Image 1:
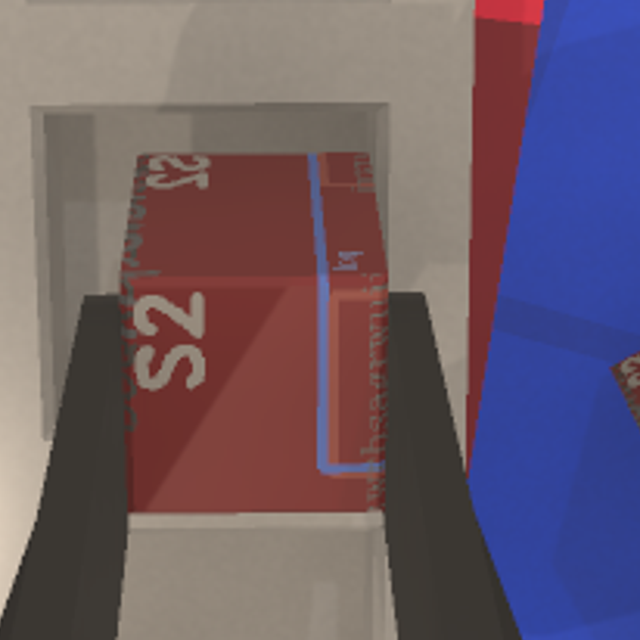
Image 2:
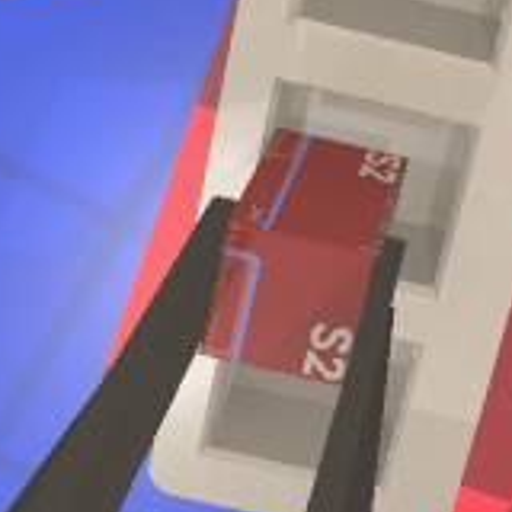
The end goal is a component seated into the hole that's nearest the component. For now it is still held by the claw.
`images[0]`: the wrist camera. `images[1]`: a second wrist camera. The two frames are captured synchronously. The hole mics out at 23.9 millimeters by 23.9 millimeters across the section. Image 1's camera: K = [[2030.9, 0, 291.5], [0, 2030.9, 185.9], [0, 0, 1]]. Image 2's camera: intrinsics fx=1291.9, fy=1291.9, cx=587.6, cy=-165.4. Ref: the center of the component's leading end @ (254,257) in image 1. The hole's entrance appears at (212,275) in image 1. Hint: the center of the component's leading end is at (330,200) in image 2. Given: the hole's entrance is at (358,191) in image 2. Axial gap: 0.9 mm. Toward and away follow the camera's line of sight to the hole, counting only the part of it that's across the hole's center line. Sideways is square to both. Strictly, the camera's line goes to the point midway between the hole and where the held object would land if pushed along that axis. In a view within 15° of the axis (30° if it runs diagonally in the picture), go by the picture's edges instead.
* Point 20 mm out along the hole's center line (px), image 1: (207,371)
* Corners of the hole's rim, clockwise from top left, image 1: (42,116), (377,114), (375,426), (54,430)
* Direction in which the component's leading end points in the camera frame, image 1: [-0.02, -0.35, 0.94]
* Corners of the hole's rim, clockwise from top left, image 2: (280,84), (474,131), (431,291), (246,248)
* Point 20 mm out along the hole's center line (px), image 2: (322,295)
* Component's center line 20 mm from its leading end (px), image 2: (294,292)
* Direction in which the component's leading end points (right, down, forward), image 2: [0.00, -0.22, 0.98]
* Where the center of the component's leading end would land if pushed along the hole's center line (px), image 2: (331,196)
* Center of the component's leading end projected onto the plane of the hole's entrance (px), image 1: (254,253)
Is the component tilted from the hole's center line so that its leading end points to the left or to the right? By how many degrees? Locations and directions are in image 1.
0 degrees
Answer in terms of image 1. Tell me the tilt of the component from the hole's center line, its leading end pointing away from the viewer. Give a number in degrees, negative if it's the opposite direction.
-5
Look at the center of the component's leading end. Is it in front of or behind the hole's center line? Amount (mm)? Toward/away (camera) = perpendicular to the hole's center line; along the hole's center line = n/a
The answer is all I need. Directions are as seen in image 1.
In front, 1.7 mm
